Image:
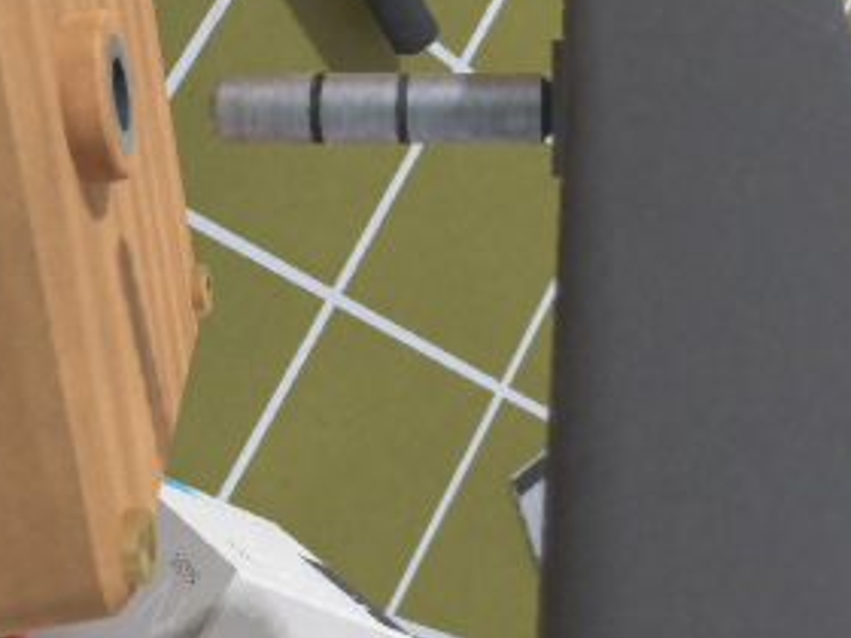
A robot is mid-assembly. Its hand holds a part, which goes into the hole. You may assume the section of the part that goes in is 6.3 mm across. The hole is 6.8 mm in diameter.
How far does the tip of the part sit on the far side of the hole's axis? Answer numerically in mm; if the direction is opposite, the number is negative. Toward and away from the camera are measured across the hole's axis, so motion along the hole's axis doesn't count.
1.6

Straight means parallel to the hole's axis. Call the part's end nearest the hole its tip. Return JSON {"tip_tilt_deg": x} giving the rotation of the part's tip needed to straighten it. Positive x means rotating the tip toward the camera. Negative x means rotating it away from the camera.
{"tip_tilt_deg": 9}

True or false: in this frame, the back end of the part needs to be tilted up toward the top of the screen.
True

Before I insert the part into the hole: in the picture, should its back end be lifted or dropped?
Lifted

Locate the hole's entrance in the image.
[120, 94]

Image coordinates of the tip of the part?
[215, 109]

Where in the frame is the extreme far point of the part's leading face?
[222, 108]

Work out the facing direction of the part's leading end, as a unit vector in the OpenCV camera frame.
[-1.00, 0.00, 0.01]

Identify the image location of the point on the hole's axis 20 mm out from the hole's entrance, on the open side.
[351, 66]

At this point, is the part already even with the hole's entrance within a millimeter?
No

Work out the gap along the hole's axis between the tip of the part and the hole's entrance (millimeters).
7.6 mm

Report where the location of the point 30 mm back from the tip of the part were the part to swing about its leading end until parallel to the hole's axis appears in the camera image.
[545, 68]

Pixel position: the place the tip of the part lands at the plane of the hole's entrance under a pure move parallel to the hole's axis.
[127, 120]

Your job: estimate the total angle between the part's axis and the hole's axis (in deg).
11°
